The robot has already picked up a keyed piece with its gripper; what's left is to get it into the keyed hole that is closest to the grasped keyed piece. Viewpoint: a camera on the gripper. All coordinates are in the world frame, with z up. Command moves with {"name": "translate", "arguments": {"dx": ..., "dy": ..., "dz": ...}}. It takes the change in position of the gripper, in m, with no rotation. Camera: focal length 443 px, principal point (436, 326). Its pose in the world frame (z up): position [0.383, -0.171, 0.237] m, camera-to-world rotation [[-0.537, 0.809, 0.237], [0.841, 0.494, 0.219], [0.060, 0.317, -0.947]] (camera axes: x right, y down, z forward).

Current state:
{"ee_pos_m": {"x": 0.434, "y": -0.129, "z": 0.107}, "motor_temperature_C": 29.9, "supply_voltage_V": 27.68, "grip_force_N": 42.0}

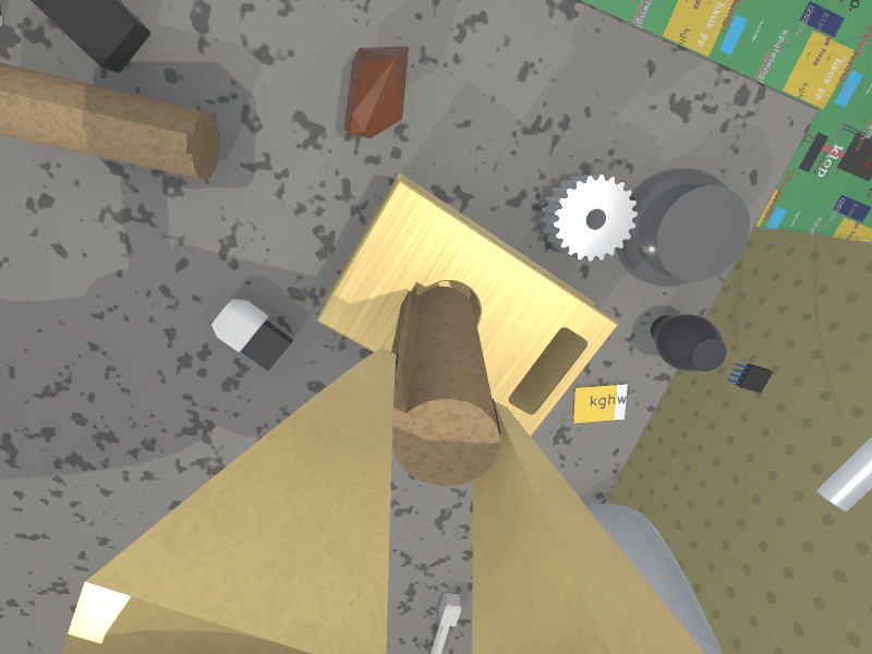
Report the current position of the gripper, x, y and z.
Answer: {"x": 0.434, "y": -0.129, "z": 0.107}
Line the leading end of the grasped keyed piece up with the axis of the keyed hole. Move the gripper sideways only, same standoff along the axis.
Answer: {"name": "translate", "arguments": {"dx": -0.002, "dy": 0.002, "dz": 0.000}}
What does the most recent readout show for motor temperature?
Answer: 29.9 C
